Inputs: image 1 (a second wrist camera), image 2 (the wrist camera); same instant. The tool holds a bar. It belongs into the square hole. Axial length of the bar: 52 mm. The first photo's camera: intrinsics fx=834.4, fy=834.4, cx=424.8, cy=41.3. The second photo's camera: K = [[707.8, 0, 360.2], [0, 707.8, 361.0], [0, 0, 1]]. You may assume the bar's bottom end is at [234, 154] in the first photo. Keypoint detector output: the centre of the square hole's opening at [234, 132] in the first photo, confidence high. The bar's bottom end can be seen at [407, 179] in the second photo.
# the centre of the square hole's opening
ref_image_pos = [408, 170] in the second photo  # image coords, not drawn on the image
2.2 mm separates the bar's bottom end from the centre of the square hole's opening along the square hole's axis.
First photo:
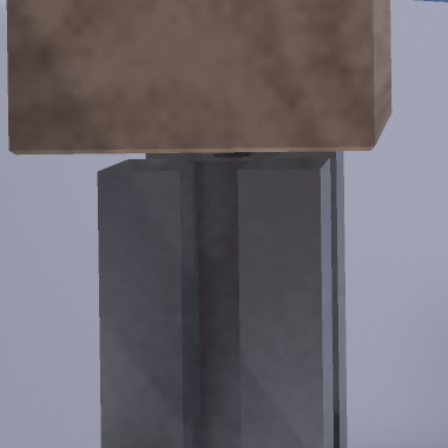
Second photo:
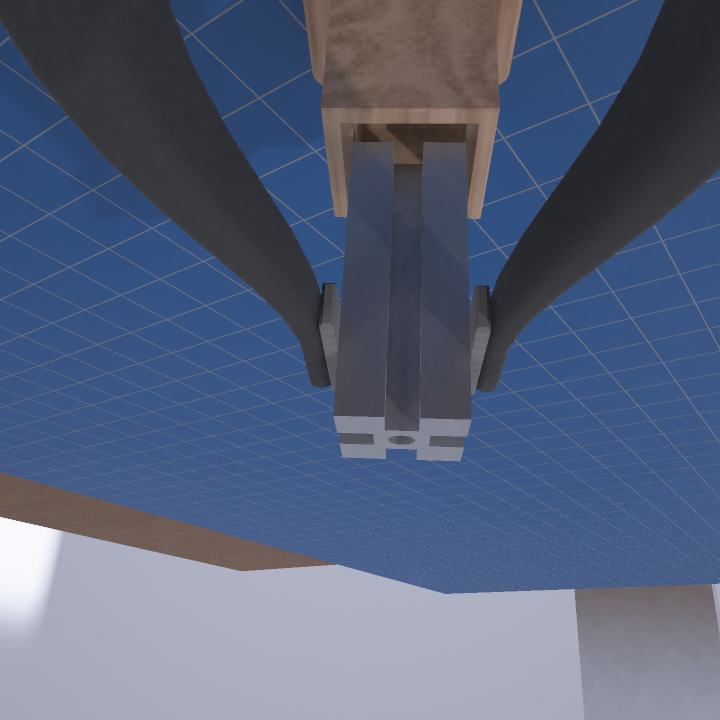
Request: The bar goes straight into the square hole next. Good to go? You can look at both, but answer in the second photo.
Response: Yes. It's lined up and straight, so guide it straight in.
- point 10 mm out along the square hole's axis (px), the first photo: [235, 231]
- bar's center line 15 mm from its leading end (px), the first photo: [236, 302]
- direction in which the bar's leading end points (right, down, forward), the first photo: [-0.01, -1.00, 0.00]
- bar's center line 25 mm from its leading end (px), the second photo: [405, 294]
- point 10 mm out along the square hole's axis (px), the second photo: [407, 213]
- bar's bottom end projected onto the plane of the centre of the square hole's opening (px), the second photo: [408, 170]
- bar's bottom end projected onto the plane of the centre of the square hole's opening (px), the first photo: [234, 132]
